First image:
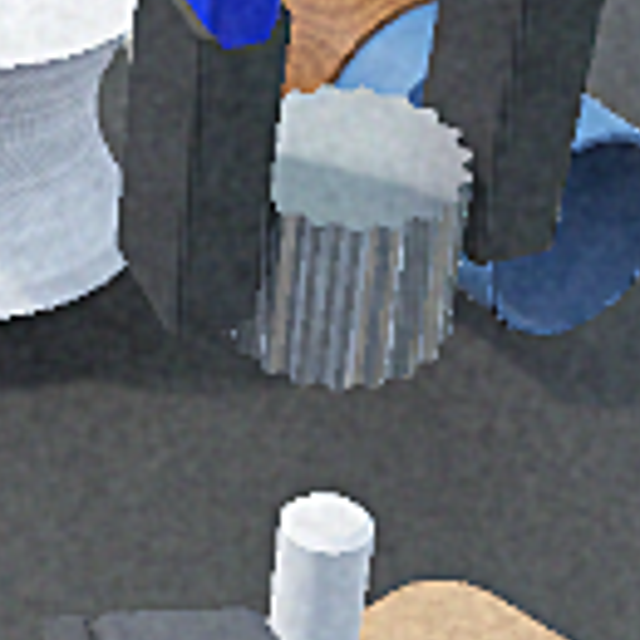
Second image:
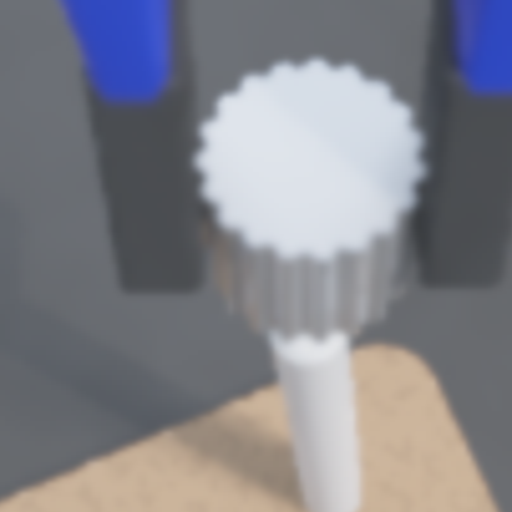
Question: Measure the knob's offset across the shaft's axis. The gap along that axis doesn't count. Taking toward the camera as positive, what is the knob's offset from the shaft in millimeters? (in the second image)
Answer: 0.8 mm
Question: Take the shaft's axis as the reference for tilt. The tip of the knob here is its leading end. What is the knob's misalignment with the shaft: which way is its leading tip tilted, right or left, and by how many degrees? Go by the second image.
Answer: Left, 4 degrees
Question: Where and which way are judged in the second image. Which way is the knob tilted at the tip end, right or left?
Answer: Left
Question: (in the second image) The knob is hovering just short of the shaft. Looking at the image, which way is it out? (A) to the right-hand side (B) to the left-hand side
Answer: A
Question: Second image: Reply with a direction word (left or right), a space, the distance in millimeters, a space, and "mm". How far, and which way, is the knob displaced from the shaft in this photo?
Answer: right 1.1 mm
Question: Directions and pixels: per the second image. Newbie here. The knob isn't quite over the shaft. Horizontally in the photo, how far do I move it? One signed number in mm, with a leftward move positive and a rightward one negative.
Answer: +1.1 mm
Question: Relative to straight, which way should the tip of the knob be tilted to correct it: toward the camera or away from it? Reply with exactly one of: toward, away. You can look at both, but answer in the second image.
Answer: away
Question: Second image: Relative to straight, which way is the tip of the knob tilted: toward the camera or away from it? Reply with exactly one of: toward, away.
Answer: toward
